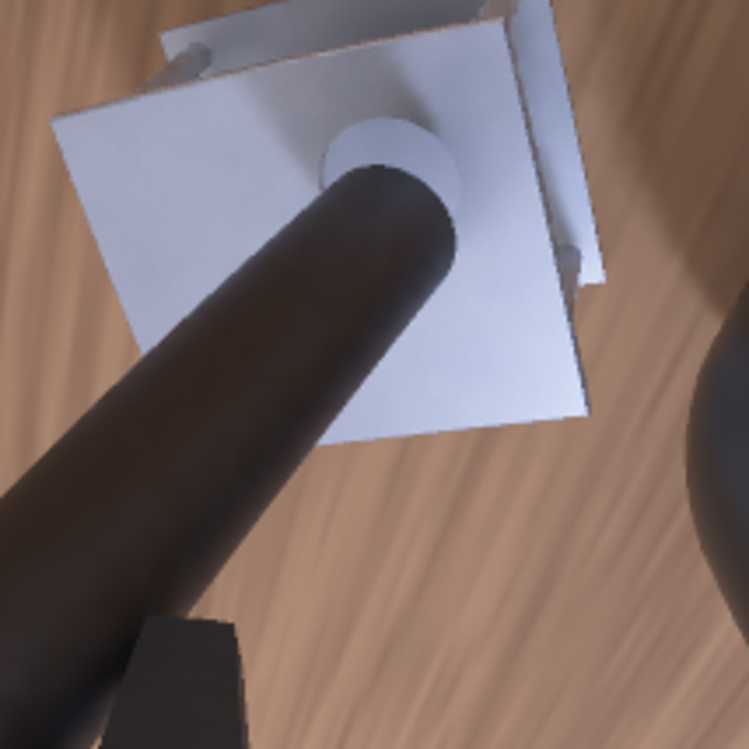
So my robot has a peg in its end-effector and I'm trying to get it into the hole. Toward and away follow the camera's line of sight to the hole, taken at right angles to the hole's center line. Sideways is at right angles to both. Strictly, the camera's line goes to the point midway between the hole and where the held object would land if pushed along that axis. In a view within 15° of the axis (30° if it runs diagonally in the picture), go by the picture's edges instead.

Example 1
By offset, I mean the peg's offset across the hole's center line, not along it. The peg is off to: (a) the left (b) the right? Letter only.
b
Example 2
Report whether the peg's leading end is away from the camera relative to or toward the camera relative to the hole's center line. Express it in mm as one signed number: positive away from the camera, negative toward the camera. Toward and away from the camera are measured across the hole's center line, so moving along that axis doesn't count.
2
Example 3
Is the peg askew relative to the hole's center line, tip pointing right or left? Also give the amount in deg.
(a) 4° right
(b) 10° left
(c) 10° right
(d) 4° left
c
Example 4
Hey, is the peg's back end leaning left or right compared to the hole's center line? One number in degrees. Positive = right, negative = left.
-10
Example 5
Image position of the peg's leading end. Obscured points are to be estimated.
(389, 230)
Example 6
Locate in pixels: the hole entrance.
(388, 185)
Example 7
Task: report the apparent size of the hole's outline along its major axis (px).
144 px
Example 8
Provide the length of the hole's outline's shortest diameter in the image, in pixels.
129 px
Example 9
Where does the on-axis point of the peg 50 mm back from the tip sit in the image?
(182, 456)
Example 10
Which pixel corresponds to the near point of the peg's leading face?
(415, 179)
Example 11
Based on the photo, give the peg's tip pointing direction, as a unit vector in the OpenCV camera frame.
[0.29, -0.56, 0.78]
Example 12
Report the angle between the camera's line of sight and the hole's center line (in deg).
26°
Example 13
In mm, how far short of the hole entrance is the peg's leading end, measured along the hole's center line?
6 mm
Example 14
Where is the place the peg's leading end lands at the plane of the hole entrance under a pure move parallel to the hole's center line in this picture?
(400, 209)
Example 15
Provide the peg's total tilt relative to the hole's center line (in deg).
11°
